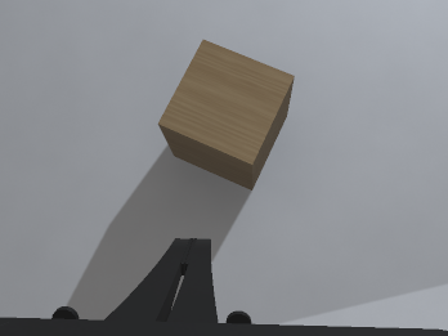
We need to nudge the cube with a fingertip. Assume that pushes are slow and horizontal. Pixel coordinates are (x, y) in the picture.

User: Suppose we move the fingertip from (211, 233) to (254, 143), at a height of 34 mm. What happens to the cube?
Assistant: It slides, and turns counterclockwise by about 20° (seen from above).
